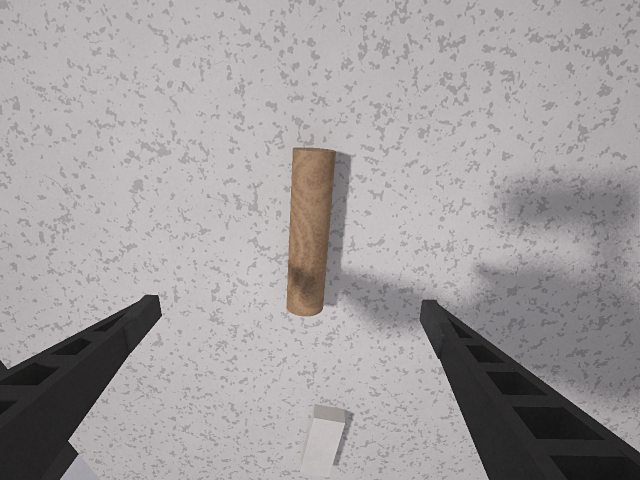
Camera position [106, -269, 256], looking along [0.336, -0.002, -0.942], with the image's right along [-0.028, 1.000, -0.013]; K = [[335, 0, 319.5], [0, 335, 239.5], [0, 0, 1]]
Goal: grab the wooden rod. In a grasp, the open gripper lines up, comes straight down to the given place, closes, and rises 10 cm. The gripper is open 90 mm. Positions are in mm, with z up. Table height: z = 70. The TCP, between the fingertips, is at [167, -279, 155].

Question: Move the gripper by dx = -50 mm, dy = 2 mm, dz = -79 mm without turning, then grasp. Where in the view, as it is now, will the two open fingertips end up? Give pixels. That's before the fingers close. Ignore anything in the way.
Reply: [222, 141] and [395, 143]

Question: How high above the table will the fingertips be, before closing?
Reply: 5 mm

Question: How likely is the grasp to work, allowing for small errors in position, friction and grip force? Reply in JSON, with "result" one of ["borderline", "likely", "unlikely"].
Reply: {"result": "borderline"}

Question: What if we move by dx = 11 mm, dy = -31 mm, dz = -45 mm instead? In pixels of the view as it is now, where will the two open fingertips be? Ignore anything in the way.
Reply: [143, 274] and [328, 278]

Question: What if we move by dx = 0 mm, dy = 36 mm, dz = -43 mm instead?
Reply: [280, 260] and [472, 263]

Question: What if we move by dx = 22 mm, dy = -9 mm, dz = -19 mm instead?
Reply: [167, 326] and [379, 330]

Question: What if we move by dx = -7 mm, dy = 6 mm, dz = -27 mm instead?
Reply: [202, 256] and [418, 260]

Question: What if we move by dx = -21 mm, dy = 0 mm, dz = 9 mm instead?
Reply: [137, 259] and [437, 264]

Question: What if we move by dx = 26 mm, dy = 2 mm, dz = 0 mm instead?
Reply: [174, 367] and [415, 371]

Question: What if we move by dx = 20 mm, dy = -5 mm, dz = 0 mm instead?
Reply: [155, 352] and [400, 357]
